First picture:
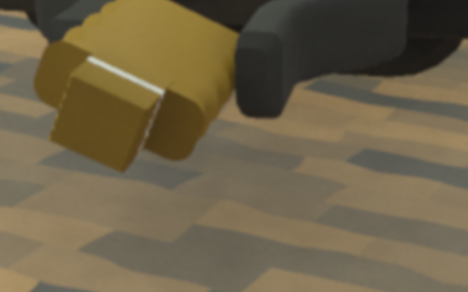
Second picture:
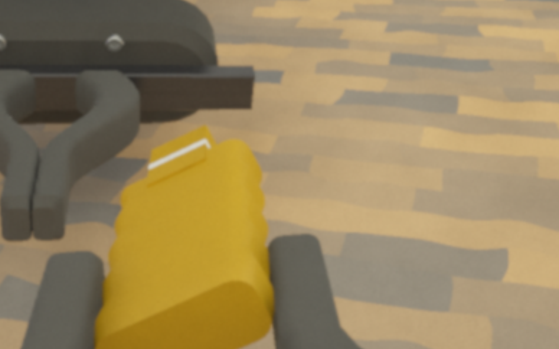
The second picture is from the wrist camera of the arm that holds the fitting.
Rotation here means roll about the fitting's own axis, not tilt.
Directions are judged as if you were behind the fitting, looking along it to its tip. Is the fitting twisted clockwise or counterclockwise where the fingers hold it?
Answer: counterclockwise
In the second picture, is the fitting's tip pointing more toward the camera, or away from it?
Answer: away
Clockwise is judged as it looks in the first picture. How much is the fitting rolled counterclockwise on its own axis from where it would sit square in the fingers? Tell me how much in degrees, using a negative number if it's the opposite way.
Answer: -23.2
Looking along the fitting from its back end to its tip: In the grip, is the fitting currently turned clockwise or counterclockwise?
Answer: counterclockwise
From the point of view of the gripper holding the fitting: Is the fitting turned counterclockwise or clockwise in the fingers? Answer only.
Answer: counterclockwise
